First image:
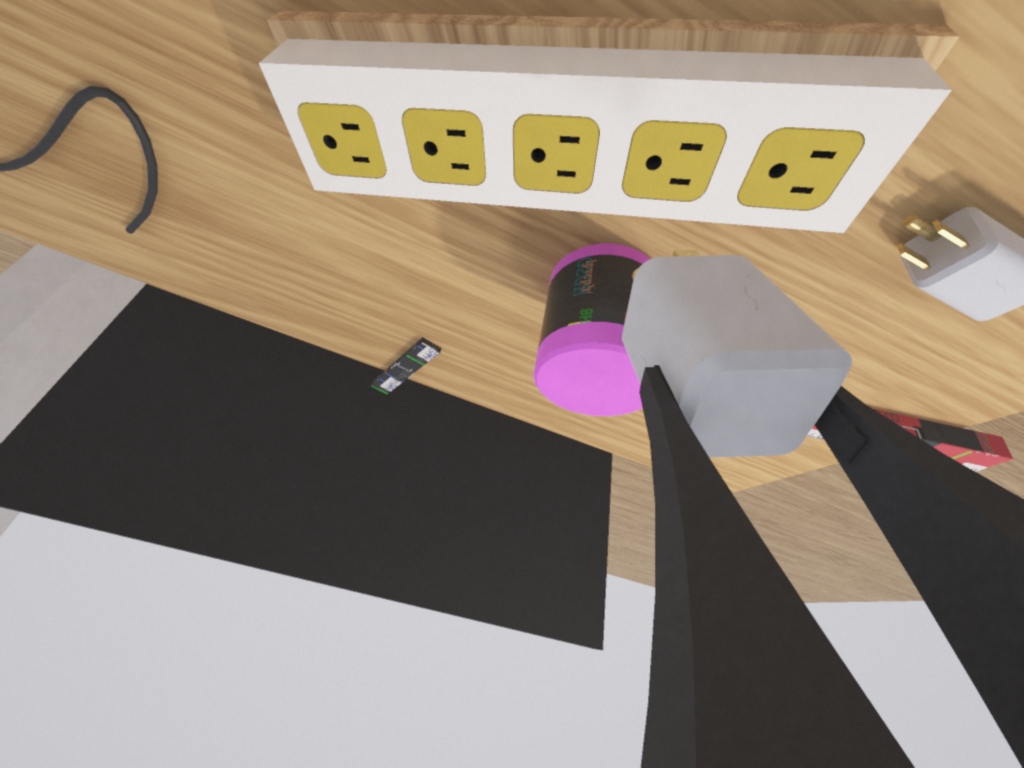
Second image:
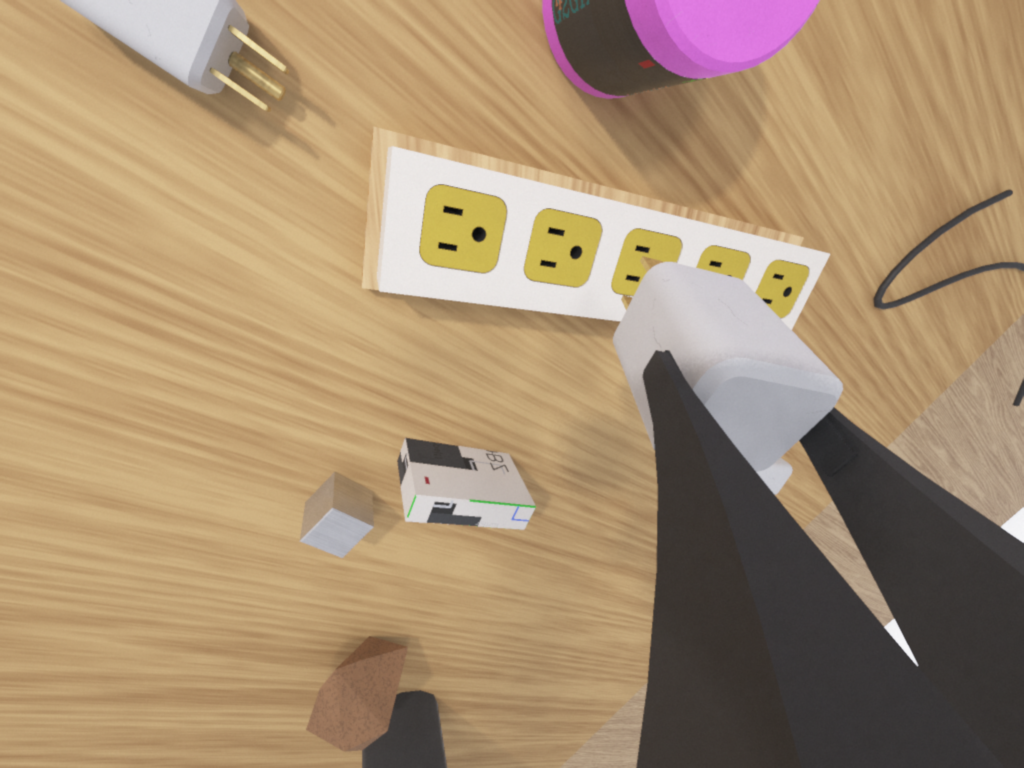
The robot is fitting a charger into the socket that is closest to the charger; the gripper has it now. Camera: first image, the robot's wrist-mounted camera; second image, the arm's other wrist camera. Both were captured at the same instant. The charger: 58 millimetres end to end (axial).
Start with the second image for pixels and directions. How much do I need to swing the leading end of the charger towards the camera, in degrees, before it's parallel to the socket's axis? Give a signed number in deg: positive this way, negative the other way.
9
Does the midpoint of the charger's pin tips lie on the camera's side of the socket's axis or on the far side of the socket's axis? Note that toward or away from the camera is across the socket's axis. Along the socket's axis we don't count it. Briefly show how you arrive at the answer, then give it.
The second image: leading end at (656, 284), socket at (563, 250)
The first image: leading end at (660, 273), socket at (670, 163)
Let g be the gap along the axis, d the offset away from the second image's camera, and s the offset downward in the second image
s ≈ -2.0 mm
In the second image it looks 29.1 mm out along the axis: 0.46 g + 0.89 d + 0.01 s = 29.1
In the first image it looks 28.1 mm out along the axis: 0.5 g - 0.43 d - 0.75 s = 28.1
Solving: g = 56.3 mm, d = 3.6 mm
So: far side
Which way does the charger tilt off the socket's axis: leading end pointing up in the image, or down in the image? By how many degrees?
18° up
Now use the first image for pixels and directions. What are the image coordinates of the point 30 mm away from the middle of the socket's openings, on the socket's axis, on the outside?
(673, 215)
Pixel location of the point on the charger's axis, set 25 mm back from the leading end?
(692, 320)
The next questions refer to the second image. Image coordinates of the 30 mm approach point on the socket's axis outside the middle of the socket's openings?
(599, 266)
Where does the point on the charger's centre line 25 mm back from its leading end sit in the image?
(686, 331)
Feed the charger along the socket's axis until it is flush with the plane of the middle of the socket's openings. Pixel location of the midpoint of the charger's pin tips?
(573, 248)
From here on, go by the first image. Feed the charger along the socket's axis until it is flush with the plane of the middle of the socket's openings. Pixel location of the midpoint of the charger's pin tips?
(657, 166)
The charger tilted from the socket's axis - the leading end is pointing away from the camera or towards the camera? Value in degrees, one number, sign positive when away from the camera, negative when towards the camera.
12
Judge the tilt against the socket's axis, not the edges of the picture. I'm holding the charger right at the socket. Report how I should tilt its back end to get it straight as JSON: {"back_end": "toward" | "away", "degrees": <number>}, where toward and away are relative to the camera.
{"back_end": "away", "degrees": 12}
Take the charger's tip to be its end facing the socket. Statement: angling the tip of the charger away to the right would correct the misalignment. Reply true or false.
true
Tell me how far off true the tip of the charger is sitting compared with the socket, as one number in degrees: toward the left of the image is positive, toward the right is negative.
16°
